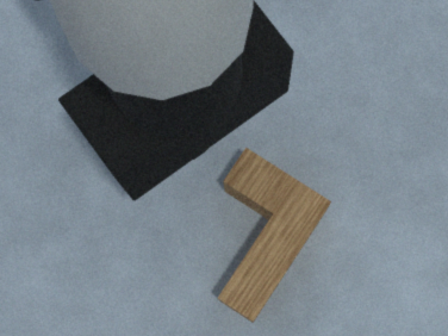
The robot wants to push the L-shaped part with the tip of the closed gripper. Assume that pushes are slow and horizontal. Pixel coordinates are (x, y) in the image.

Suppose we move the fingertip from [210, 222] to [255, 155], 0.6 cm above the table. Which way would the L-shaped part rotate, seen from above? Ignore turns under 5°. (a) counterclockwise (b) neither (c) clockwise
c
